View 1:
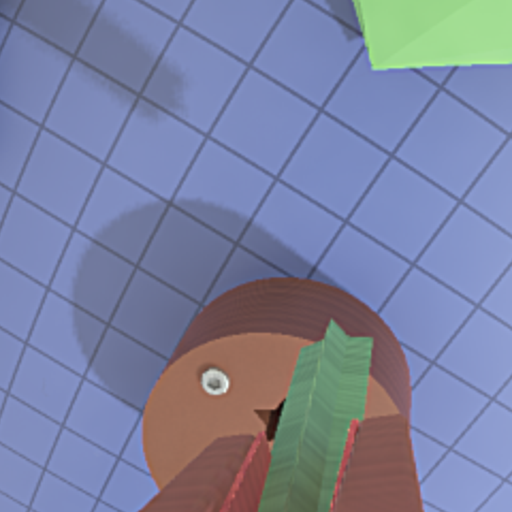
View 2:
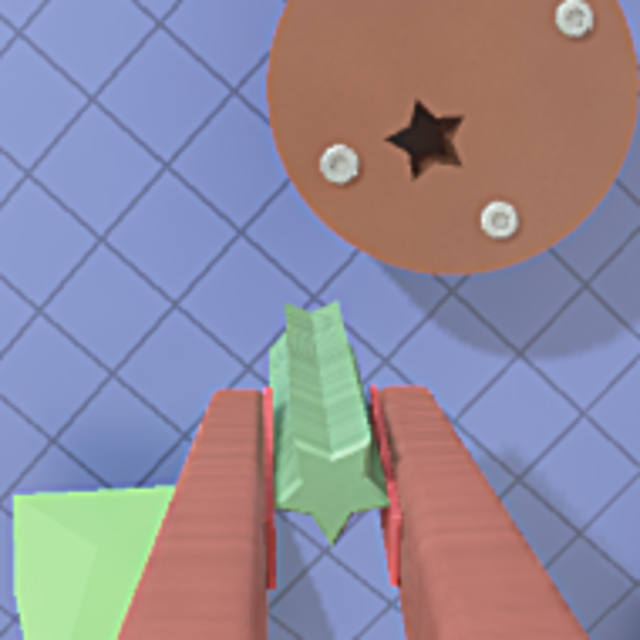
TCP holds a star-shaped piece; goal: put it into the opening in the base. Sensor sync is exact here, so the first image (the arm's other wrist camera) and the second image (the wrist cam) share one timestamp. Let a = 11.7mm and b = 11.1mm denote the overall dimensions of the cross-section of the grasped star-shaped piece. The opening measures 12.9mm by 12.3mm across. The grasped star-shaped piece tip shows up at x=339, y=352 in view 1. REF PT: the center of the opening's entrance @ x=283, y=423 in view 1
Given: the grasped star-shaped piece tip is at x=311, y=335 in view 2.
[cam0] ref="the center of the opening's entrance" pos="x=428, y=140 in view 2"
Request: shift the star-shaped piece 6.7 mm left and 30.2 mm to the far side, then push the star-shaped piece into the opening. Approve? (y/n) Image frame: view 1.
No. Twist the star-shaped piece 20 degrees clockwise, as seen from its tail end. Then make that move, and slide it straight in.
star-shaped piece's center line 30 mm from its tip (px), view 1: x=318, y=463
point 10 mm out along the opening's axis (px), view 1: x=276, y=452
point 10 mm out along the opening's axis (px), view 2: x=437, y=146
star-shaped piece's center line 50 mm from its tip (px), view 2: x=329, y=467
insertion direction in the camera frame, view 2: [-0.08, -0.23, 0.97]
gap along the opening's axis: 21.2 mm
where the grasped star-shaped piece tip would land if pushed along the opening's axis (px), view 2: x=307, y=300
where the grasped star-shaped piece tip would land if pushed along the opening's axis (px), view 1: x=349, y=299
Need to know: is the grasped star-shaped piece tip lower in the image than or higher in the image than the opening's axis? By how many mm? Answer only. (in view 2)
lower, 24.7 mm
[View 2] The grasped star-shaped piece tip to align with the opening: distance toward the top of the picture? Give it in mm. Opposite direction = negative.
24.7
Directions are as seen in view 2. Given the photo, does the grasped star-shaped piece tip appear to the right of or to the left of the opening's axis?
left
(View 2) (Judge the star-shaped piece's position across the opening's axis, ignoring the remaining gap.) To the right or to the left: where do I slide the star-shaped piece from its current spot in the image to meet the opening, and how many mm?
To the right, 18.7 mm
